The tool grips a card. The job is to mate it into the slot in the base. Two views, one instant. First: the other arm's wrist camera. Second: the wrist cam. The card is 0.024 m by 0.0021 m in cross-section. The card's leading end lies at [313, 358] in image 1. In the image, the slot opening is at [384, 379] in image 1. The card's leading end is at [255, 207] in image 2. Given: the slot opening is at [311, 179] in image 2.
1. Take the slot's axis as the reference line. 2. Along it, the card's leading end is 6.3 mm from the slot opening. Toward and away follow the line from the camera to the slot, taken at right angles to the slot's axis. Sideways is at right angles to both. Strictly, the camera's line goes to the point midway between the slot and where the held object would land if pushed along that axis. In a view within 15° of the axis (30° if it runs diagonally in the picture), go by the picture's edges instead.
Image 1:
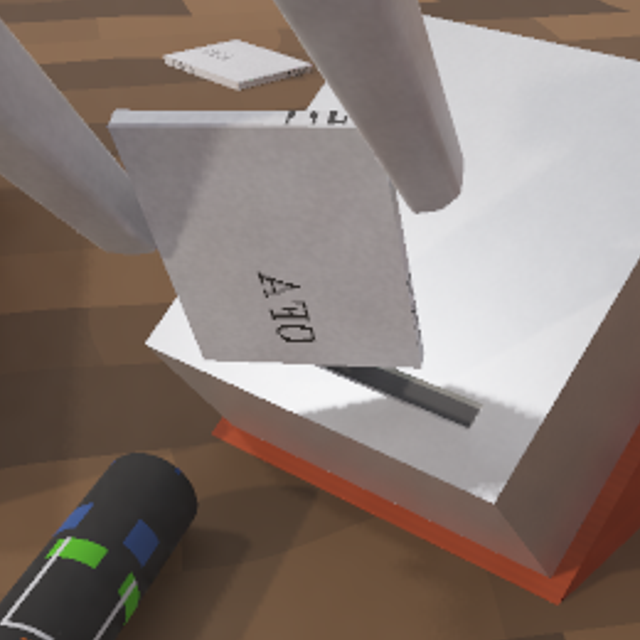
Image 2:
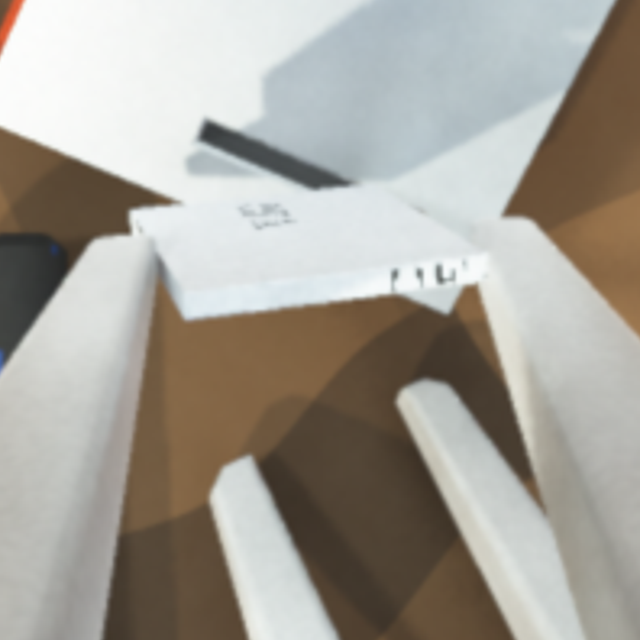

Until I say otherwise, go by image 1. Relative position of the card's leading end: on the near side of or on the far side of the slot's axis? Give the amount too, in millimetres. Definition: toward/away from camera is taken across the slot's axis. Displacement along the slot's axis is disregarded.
far side, 3.4 mm

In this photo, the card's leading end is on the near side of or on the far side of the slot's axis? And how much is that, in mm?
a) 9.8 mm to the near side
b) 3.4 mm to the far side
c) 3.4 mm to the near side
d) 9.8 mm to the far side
b

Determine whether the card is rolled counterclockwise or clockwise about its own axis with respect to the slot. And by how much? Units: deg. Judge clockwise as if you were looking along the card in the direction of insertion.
counterclockwise, 27°

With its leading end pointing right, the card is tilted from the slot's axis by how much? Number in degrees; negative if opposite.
-16
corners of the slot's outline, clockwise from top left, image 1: [308, 337], [478, 407], [467, 426], [297, 354]
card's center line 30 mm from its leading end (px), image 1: [248, 135]
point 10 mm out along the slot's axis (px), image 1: [347, 333]
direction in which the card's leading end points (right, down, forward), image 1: [0.10, 0.57, 0.82]
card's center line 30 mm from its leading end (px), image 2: [335, 280]
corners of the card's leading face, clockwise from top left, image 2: [130, 209], [372, 183], [373, 204], [131, 231]
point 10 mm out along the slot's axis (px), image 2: [314, 216]
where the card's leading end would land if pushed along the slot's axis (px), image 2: [255, 184]
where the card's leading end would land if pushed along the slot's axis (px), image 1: [337, 386]

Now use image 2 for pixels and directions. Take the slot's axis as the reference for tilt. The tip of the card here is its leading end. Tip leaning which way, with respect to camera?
Away from the camera.
